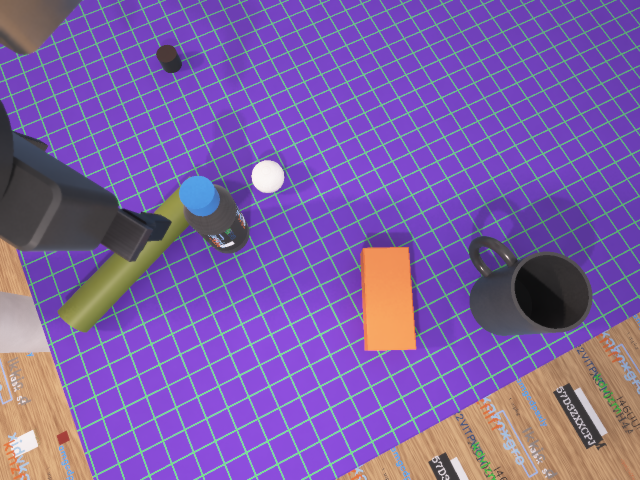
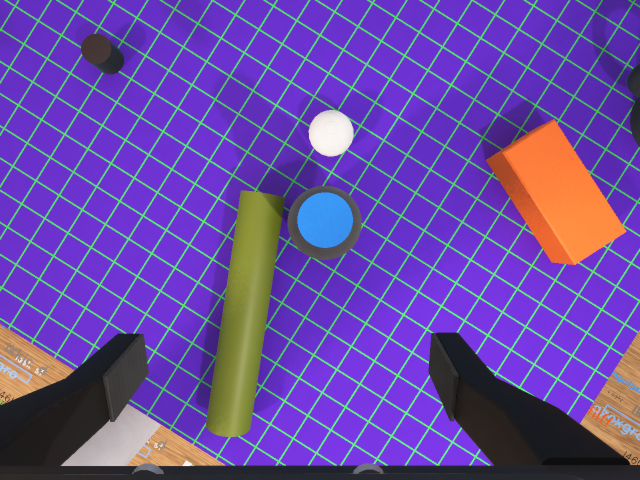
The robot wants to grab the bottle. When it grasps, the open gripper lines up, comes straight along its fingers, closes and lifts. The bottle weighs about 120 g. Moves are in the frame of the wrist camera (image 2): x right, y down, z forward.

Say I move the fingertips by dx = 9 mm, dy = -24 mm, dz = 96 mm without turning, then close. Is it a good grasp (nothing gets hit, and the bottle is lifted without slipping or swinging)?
No.

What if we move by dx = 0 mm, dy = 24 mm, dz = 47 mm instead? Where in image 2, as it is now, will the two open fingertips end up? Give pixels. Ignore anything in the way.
(196, 381) and (398, 380)

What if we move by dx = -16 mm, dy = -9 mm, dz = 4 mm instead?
(98, 318) and (372, 317)

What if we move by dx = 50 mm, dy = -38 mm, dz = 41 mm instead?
(320, 228) and (530, 227)

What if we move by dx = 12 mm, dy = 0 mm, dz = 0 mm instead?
(187, 353) and (470, 352)
